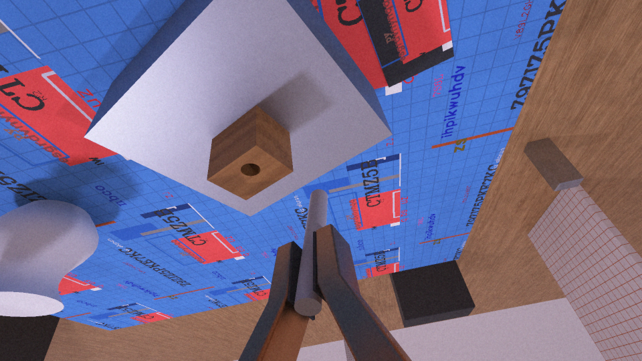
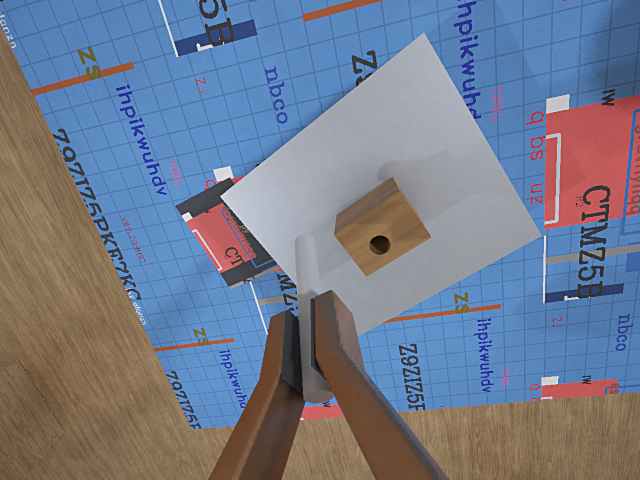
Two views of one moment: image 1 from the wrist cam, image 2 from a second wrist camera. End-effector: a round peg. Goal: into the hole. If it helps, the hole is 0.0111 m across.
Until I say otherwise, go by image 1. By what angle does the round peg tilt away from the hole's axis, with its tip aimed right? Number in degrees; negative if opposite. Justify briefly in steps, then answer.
Tip at [319, 196]
50 mm back along its center line: [312, 260]
If it were straight, that would be at [332, 282]
The difference has a component of 21.0 px left
At about 2.21 px/mm, that's 21.0 / 2.21 = 9.5 mm
Its back end leans asin(9.5 / 50) = 11° that way, so its tip points right
=> 11
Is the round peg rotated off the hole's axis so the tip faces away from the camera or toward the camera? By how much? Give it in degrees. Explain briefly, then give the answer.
If it were straight, the round peg would be seen about 55° from end-on
It's seen about 33° from end-on
Its back end leans 55 - 33 = 22° toward the camera, so its tip points away from the camera
=> 22° away
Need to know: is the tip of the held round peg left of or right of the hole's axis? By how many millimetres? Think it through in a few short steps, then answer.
Tip at [319, 196], hole at [250, 169]
Gap along the axis ≈ 18.2 mm
Pushed straight in, it lands at [315, 172]
Its miss has a component of 64.3 px right
Scale that way ≈ 1.7 px/mm
Offset = 64.3 / 1.7 = 37.8 mm
=> 37.8 mm right
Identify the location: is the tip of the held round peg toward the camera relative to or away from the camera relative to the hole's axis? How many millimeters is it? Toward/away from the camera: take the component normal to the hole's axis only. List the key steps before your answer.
Image 1: tip at [319, 196], hole at [250, 169]
Image 2: tip at [304, 242], hole at [379, 245]
Let g be the gap along the axis, d the offset away from image 1's camera, and s the offset to the right in image 1
s ≈ 37.9 mm
In image 1 it looks 14.5 mm out along the axis: 0.75 g + 0.65 d - 0.09 s = 14.5
In image 2 it looks -7.7 mm out along the axis: 0.39 g - 0.89 d - 0.24 s = -7.7
Solving: g = 18.3 mm, d = 6.4 mm
=> 6.4 mm away
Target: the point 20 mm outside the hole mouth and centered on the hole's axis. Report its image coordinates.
[250, 197]
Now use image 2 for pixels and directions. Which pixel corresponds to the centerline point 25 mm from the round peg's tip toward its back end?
[308, 282]
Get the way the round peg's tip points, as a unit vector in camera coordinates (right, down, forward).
[-0.10, -0.69, 0.72]
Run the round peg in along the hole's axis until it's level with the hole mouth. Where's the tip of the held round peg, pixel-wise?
[308, 229]
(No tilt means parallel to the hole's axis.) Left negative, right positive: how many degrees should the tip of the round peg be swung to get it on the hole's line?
11°
